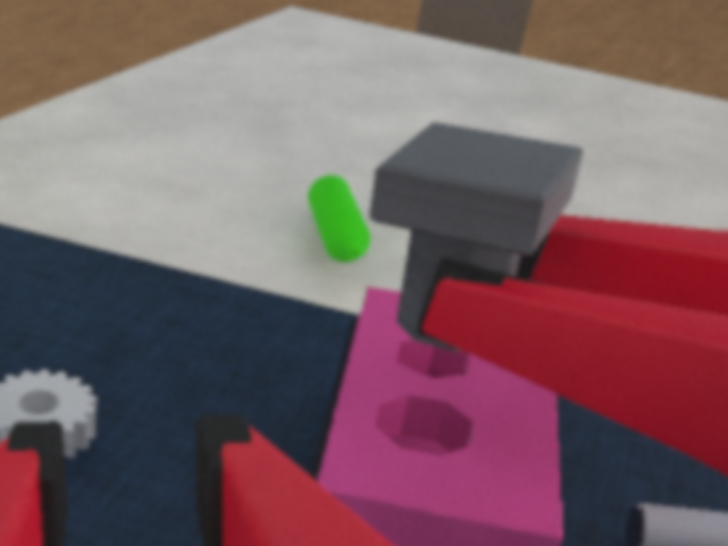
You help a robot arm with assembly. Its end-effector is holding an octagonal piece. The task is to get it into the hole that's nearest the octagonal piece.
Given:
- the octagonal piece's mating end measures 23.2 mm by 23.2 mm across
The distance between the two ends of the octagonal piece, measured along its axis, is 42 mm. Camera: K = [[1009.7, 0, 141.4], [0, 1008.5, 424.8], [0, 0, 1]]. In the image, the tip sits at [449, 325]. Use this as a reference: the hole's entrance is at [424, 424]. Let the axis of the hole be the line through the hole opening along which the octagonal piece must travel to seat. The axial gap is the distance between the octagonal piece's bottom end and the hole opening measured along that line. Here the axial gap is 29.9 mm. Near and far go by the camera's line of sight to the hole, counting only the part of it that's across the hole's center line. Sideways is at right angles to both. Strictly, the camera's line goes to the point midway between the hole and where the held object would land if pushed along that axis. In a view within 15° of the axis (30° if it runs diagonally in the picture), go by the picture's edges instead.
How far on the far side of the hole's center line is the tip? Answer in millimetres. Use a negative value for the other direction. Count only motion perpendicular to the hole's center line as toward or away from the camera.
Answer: -0.1
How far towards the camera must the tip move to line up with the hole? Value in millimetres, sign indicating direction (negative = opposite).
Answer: -0.1
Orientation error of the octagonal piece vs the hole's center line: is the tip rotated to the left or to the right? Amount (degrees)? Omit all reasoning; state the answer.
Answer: right, 2 degrees
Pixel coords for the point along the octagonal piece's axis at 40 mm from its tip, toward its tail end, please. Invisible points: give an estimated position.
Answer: [480, 164]
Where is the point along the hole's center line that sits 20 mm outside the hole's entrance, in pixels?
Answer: [440, 359]
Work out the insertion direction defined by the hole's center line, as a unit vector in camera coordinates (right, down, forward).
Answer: [-0.02, 0.80, 0.60]
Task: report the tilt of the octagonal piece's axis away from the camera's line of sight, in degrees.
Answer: 63 degrees
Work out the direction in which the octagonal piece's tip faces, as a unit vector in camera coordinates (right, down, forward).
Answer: [0.00, 0.83, 0.56]
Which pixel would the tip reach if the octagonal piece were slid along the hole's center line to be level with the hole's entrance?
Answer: [425, 424]
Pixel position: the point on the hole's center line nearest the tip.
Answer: [448, 325]
